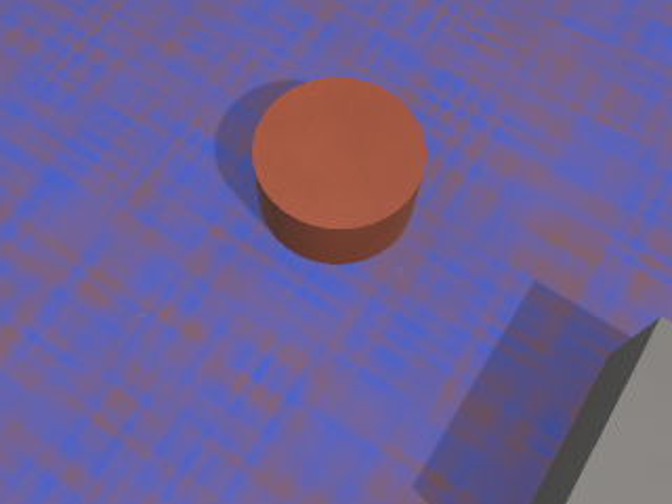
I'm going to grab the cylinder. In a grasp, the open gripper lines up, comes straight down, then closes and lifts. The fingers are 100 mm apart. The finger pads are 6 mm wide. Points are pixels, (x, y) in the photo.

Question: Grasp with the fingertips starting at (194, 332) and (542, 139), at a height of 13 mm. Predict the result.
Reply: A finger catches its edge, and pushes it aside.
